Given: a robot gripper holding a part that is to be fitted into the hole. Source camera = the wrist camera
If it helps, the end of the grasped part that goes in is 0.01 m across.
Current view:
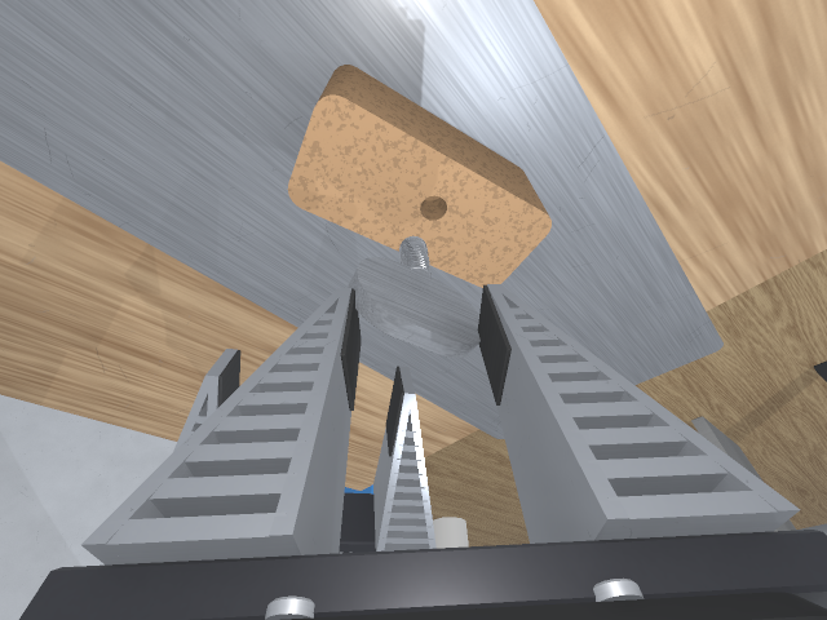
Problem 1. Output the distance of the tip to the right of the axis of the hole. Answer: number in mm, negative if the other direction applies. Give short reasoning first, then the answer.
Tip at x=413, y=248, hole at x=433, y=208
Gap along the axis ≈ 19.0 mm
Pushed straight in, it lands at x=411, y=220
Its miss has a component of 22.7 px to the left
Scale that way ≈ 2.59 px/mm
Offset = 22.7 / 2.59 = 8.8 mm
Answer: -8.8
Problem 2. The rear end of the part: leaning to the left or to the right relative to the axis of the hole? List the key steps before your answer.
Tip at x=413, y=248
30 mm back along its center line: x=417, y=295
If it were straight, that would be at x=416, y=306
The difference has a component of 3.0 px to the right
At about 3.42 px/mm, that's 3.0 / 3.42 = 0.9 mm
Its rear end leans asin(0.9 / 30) = 2° that way, so its tip points to the left
Answer: Right
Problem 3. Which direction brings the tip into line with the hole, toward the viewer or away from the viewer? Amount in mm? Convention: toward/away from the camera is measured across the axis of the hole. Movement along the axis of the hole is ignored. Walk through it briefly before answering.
Tip at x=413, y=248, hole at x=433, y=208
Gap along the axis ≈ 19.0 mm
Pushed straight in, it lands at x=411, y=220
Its miss has a component of 9.5 px away from the viewer
Scale that way ≈ 2.31 px/mm
Offset = 9.5 / 2.31 = 4.1 mm
Answer: Toward, 4.1 mm
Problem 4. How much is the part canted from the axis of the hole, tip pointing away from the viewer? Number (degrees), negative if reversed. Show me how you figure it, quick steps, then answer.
If it were straight, the part would be seen about 35° from end-on
It's seen about 26° from end-on
Its rear end leans 35 - 26 = 9° toward the viewer, so its tip points away from the viewer
Answer: 9
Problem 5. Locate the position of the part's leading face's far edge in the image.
x=414, y=260
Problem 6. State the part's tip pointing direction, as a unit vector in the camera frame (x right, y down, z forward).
[-0.04, -0.58, 0.81]
